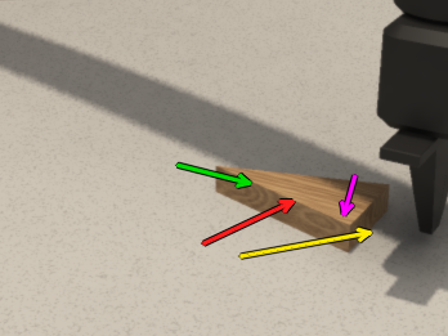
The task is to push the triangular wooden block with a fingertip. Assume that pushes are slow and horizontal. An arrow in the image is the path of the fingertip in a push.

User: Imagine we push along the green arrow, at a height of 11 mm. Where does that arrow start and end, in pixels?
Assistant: From (178, 165) to (249, 183)

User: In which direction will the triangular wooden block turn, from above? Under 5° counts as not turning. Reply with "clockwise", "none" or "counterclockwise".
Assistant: none
